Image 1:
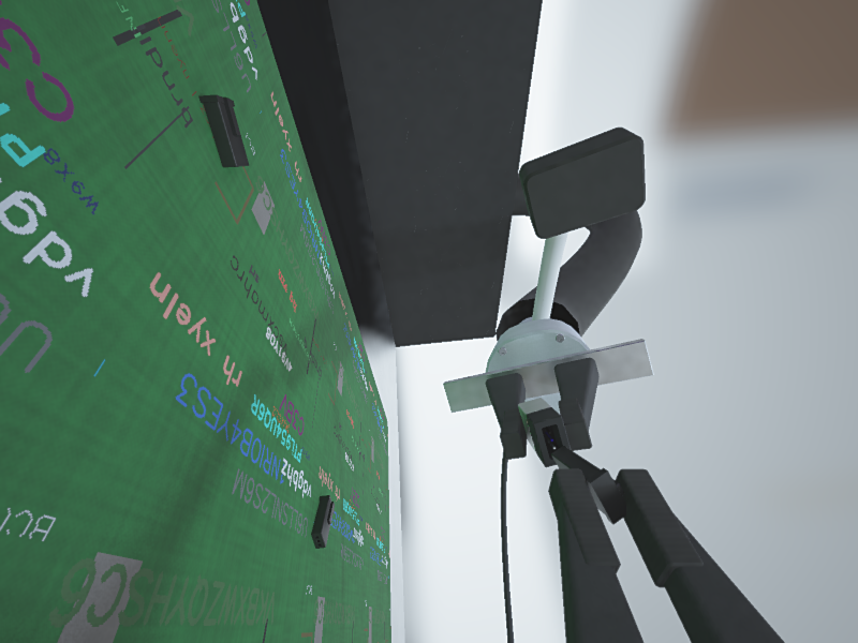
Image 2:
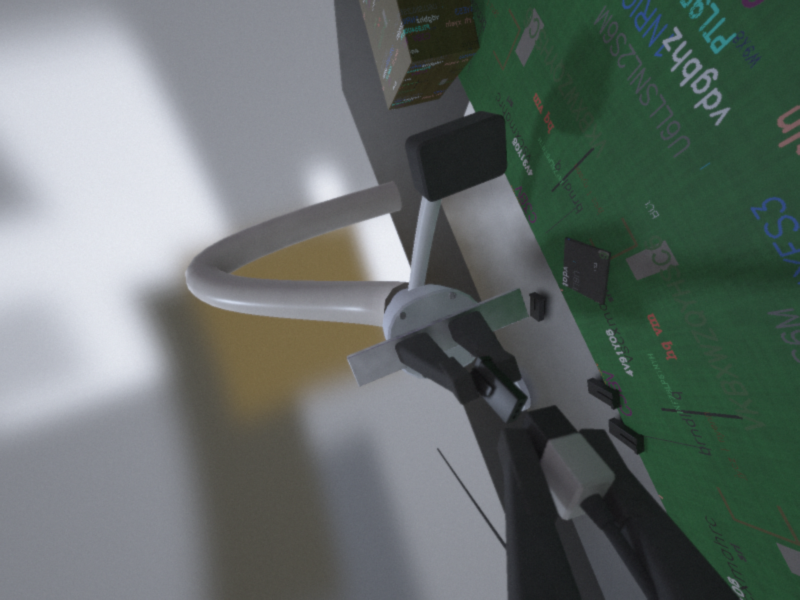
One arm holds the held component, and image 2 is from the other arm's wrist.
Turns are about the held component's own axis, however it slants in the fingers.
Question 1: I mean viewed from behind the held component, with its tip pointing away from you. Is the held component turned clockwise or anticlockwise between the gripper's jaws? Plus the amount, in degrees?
Anticlockwise, 30 degrees
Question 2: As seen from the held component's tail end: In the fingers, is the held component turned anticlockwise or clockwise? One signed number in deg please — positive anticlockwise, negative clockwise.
30
